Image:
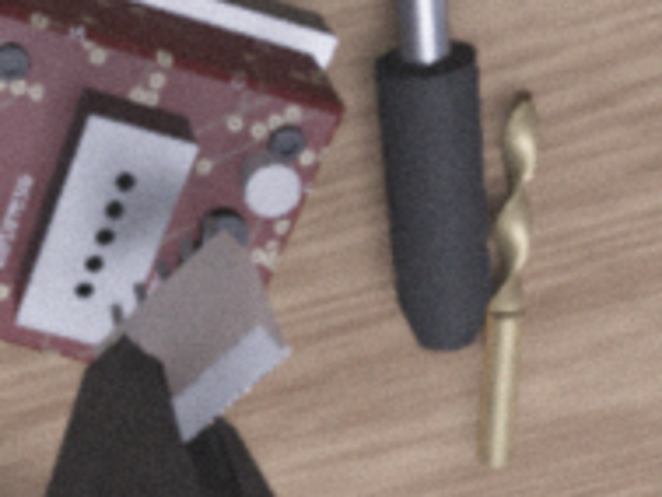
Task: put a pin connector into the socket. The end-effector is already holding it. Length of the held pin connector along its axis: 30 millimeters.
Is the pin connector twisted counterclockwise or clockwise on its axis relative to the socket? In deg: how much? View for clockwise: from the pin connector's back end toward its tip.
clockwise, 25.9°

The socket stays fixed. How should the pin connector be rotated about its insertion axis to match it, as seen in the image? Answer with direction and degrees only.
counterclockwise 25.9 degrees

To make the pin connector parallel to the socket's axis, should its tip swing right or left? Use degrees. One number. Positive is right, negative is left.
0.0

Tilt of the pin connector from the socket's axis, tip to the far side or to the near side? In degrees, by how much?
0.0°

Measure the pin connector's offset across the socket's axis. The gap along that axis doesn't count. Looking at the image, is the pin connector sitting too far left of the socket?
No

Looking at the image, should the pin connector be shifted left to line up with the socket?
Yes
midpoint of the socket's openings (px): (104, 237)
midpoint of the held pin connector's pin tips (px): (161, 265)
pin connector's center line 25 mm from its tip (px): (194, 380)
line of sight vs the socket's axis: 25.9°
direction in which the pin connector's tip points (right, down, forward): [-0.04, -0.54, 0.84]
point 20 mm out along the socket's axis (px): (122, 320)
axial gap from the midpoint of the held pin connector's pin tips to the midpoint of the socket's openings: 0.90 cm
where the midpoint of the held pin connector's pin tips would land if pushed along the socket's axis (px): (151, 230)
